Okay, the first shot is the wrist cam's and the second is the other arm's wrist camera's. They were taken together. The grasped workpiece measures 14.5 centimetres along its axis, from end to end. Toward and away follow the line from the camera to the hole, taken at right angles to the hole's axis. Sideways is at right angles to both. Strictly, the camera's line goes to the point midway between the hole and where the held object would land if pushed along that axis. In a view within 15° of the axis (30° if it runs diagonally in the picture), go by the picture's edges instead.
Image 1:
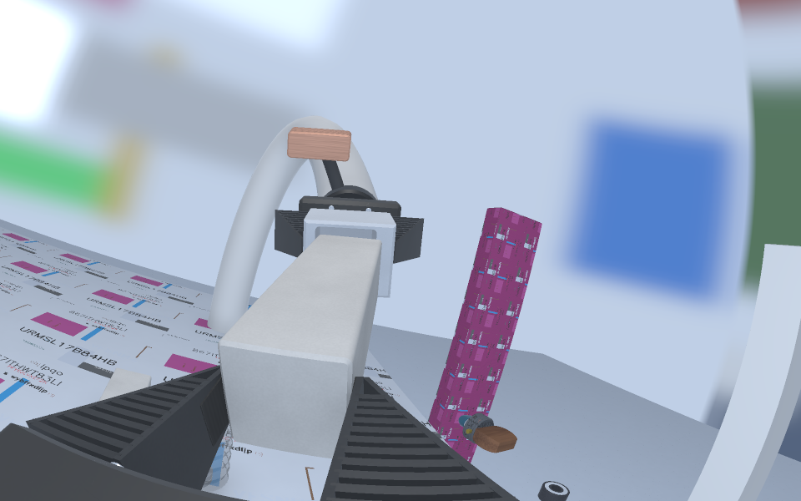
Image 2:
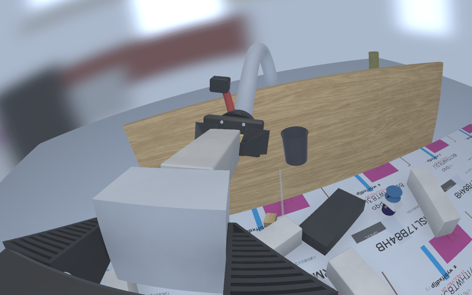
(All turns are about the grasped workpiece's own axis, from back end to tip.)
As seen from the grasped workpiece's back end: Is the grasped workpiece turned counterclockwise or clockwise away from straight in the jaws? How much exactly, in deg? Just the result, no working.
4 deg clockwise
